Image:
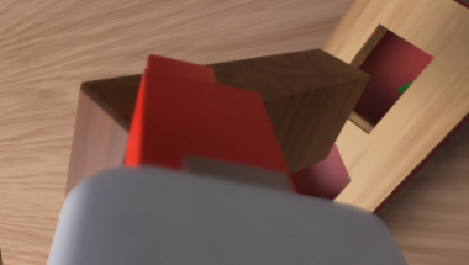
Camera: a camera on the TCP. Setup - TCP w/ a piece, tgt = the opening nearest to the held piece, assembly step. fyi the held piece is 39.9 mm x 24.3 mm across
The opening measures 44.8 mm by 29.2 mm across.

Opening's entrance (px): (373, 80)
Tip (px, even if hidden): (324, 104)
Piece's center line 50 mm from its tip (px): (248, 126)
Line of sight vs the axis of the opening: 15°
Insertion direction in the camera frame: [0.64, -0.17, 0.75]
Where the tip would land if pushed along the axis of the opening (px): (360, 97)
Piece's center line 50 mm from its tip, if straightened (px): (270, 116)

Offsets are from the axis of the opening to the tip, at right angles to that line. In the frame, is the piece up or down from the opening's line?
It's down from the line in the frame.

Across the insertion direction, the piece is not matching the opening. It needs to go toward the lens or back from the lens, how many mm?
Toward the lens, 7 mm.

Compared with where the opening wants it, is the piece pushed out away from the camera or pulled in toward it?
Pushed out

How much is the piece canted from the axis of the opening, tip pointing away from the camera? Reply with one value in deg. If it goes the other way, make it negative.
-11

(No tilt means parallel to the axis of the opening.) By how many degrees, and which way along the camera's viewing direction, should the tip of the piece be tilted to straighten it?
11° away from the camera

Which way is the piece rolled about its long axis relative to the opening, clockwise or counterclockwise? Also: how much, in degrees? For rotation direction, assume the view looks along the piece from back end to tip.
Counterclockwise, 8°

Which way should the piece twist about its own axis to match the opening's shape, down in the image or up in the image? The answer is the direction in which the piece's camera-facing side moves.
Down

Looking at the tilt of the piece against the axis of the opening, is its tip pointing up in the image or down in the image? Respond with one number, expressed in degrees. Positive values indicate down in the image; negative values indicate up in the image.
-3

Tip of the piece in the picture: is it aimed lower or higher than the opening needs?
higher
